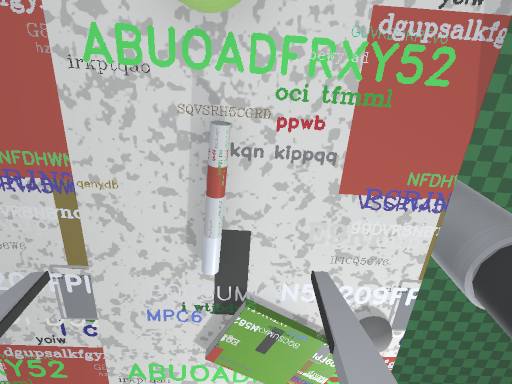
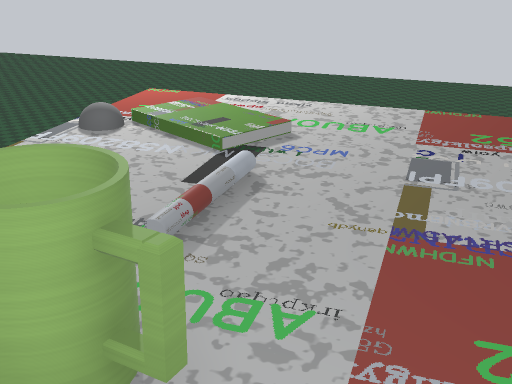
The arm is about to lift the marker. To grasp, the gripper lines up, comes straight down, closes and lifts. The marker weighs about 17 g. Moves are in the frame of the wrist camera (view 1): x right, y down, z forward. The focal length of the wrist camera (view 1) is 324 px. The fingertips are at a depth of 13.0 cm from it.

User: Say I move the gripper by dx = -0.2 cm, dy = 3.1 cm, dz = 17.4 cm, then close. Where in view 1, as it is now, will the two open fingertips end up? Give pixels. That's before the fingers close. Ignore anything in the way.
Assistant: [166, 260] and [277, 260]

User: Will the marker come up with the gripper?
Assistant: Yes

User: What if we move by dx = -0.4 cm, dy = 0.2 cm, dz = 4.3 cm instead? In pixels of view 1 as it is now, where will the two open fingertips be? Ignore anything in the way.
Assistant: [93, 258] and [290, 258]

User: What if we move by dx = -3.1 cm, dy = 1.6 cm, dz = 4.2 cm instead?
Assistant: [41, 284] and [238, 284]
